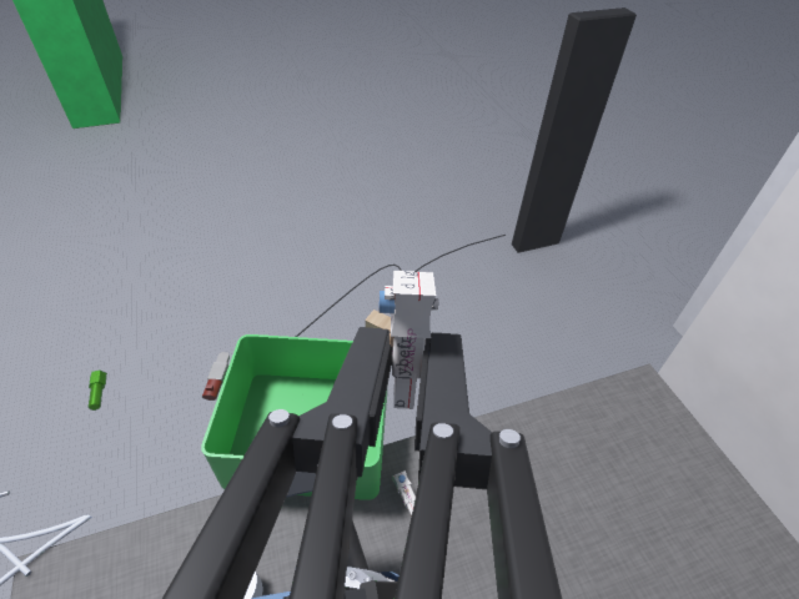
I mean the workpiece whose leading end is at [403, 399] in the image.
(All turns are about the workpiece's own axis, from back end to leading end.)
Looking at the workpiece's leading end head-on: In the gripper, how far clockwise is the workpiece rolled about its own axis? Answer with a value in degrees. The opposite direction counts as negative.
+6

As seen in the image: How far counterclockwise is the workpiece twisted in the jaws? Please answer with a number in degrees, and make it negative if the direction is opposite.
+6
